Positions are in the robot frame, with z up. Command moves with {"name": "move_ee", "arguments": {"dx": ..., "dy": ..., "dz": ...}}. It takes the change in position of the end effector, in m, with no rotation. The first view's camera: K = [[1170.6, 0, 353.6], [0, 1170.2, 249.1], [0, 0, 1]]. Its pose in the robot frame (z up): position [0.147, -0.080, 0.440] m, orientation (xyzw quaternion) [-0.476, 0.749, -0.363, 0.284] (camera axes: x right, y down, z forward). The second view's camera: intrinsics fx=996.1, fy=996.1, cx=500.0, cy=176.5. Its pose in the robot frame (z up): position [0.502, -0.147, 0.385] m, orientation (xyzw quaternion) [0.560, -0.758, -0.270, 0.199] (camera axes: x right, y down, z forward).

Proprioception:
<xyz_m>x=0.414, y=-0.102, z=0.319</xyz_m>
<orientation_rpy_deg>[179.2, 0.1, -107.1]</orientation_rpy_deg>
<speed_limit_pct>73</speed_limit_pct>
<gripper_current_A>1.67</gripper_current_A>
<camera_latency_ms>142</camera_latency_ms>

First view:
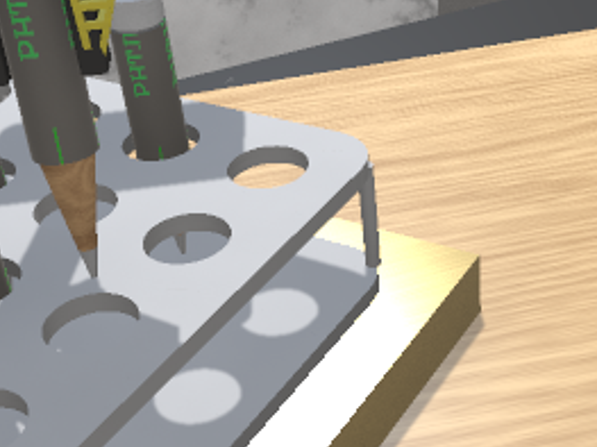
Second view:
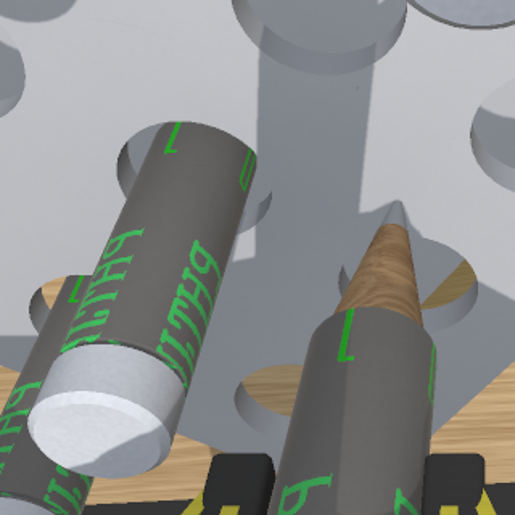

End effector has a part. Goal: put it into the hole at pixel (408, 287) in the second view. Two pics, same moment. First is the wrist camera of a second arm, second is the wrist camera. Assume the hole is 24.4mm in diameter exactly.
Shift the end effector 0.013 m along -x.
{"name": "move_ee", "arguments": {"dx": -0.013, "dy": 0.000, "dz": 0.000}}
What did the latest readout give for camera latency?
142 ms
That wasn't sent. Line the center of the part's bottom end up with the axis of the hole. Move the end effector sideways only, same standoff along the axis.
{"name": "move_ee", "arguments": {"dx": -0.019, "dy": 0.005, "dz": 0.000}}
